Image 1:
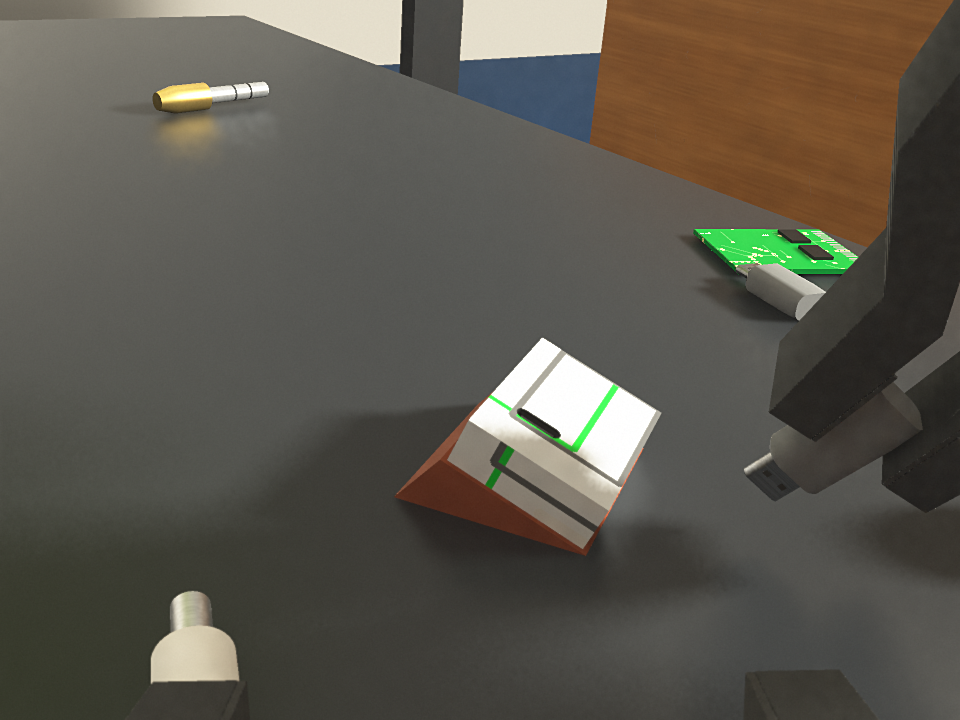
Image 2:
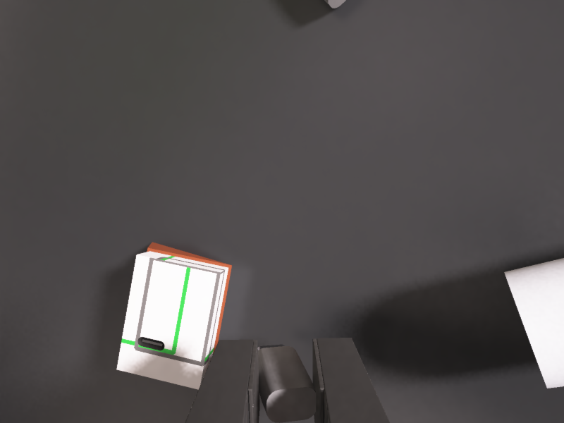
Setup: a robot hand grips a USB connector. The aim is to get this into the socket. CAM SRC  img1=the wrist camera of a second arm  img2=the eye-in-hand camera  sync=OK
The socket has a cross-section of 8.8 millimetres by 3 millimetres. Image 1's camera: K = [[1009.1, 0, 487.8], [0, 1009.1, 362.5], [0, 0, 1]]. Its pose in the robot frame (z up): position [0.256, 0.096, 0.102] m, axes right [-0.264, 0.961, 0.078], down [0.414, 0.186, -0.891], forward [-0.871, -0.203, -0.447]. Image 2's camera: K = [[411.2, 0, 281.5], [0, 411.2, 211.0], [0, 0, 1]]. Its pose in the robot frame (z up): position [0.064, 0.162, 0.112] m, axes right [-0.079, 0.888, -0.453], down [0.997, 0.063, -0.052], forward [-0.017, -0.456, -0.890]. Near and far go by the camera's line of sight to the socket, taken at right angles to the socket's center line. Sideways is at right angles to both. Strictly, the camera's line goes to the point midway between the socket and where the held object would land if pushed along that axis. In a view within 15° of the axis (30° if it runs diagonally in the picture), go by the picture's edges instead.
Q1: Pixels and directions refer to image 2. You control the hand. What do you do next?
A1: Swing the USB connector's back end 17° left and 5° up in the image, pivoting on its leading end. Turn it 11° clockwise, as seen from its back end. Shift the USB connector 39 mm left and 2 mm down in the image. Then slide it straight in.

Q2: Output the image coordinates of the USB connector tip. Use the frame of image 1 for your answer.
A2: [759, 484]

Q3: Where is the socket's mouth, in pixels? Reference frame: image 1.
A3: [538, 423]

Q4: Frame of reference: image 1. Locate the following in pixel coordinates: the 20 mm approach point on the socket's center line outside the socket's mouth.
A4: [591, 334]

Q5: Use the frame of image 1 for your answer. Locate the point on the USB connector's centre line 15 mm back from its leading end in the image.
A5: [831, 441]

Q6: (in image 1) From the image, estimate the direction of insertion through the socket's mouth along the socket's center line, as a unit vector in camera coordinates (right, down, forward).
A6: [-0.40, 0.75, 0.53]

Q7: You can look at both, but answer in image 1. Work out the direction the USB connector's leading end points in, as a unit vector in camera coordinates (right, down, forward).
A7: [-0.63, 0.54, 0.56]

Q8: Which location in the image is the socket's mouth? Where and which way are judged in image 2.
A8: [151, 343]

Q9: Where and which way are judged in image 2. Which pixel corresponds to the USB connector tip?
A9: [270, 349]

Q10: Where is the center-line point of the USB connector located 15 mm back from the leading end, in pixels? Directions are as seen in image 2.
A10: [280, 375]

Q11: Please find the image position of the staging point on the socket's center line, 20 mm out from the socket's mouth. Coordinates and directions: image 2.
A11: [118, 369]

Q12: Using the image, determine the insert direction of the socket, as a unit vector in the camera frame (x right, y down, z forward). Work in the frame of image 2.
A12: [0.12, -0.02, 0.99]

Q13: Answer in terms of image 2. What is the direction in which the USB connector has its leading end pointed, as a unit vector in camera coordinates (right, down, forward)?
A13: [-0.19, -0.10, 0.98]

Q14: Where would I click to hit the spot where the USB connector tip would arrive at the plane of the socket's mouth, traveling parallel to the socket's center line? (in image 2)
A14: [274, 340]

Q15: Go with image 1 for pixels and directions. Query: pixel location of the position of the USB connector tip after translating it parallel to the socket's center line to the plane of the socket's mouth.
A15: [736, 514]

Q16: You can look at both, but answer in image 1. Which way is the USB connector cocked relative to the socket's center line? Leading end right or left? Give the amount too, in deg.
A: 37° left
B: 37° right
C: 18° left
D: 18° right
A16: C

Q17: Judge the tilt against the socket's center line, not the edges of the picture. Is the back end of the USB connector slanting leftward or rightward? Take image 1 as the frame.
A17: It slants rightward.
